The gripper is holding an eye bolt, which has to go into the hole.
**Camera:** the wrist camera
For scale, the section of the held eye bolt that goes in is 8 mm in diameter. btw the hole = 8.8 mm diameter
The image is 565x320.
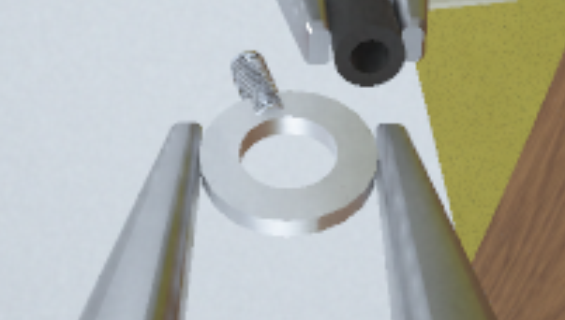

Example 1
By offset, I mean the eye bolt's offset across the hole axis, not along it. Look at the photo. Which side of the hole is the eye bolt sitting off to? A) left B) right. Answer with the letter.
A
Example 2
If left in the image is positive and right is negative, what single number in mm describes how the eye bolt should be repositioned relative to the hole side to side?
-26.8 mm
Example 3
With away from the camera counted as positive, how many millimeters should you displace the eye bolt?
3.0 mm
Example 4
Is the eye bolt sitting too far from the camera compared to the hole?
No
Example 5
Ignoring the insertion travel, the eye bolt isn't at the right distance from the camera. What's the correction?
Move it farther from the camera.
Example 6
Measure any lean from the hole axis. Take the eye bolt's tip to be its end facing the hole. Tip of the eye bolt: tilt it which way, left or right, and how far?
14° to the right
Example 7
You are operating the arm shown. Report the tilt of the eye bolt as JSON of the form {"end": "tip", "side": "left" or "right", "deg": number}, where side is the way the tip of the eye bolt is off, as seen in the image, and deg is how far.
{"end": "tip", "side": "left", "deg": 14}
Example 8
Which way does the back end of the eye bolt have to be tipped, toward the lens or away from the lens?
Toward the lens
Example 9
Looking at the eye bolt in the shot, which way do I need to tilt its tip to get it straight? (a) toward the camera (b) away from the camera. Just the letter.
b
